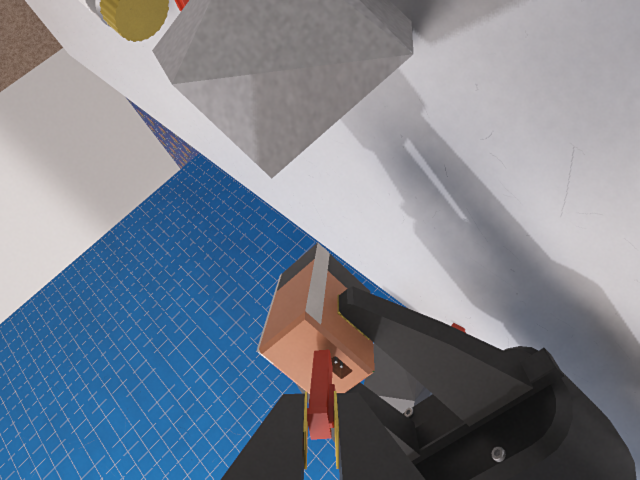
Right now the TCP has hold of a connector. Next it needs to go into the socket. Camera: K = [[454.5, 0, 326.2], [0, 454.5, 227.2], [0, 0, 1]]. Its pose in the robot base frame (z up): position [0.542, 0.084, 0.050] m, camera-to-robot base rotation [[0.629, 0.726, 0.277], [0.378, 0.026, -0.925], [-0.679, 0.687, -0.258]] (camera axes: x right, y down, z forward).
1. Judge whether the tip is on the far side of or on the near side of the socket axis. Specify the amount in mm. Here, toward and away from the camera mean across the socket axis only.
Near side, 4.1 mm
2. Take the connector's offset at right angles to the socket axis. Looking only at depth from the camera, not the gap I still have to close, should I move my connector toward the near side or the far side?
Toward the far side.
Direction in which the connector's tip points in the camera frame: [0.04, -0.44, 0.90]
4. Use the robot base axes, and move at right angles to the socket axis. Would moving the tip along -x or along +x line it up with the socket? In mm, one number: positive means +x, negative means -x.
6.4
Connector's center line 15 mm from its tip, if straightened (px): (319, 394)
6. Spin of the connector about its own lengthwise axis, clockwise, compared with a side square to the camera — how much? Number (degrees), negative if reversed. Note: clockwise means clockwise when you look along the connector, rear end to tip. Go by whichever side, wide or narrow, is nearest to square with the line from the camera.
-10
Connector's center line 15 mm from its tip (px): (320, 396)
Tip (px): (323, 359)
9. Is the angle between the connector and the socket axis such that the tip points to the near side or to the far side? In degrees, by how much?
Near side, 2°
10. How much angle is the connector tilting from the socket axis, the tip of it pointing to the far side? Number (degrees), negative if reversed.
-2
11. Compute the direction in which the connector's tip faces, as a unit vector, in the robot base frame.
[-0.05, -0.83, -0.56]
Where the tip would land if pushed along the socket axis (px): (323, 355)
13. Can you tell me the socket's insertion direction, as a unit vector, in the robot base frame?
[0.00, -0.83, -0.55]
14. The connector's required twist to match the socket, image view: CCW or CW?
CCW
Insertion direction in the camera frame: [0.06, -0.40, 0.91]
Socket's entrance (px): (338, 367)
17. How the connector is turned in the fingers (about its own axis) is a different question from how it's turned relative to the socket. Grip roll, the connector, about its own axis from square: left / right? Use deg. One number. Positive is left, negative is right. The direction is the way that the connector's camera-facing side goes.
7
